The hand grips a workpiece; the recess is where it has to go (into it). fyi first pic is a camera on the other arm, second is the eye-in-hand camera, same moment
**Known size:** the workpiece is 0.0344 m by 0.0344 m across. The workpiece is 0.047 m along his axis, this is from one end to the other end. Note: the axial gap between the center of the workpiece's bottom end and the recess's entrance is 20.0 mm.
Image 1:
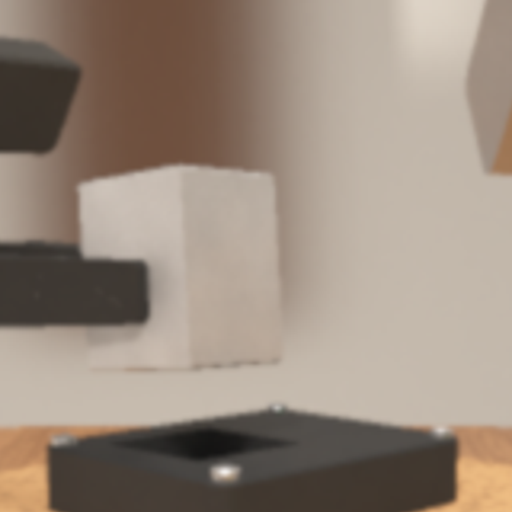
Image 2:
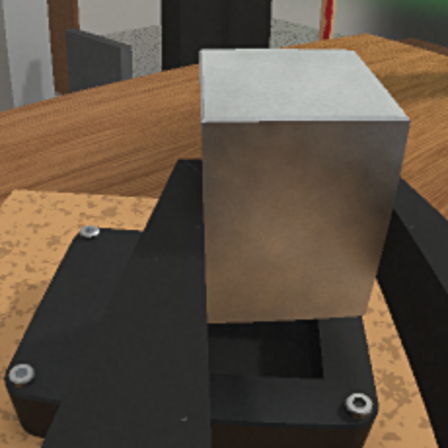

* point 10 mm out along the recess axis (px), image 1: (203, 404)
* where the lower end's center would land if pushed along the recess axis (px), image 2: (269, 327)
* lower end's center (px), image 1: (186, 366)
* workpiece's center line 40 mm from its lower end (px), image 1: (178, 207)
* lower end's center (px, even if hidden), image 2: (277, 267)
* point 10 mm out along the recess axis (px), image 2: (254, 295)
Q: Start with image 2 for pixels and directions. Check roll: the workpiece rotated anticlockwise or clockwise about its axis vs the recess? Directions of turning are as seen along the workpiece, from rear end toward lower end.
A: anticlockwise
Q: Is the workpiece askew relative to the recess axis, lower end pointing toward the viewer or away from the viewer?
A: away
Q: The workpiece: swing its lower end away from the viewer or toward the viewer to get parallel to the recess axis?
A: toward
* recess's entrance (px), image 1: (203, 443)
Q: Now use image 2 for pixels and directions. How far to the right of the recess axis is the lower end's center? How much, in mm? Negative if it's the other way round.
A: +4.7
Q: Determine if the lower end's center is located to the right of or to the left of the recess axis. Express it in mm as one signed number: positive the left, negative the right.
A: -4.7
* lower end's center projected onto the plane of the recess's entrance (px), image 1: (187, 445)
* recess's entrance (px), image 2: (251, 324)
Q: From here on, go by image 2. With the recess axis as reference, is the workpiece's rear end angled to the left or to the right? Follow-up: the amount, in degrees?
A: left, 1 deg
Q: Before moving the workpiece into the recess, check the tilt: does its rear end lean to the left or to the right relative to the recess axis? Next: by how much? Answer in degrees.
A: left, 1 deg
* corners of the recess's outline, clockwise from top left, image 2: (191, 277), (314, 284), (324, 379), (175, 370)
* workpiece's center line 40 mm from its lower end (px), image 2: (290, 112)
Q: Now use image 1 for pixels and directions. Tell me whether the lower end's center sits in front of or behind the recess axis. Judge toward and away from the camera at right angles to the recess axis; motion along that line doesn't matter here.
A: in front
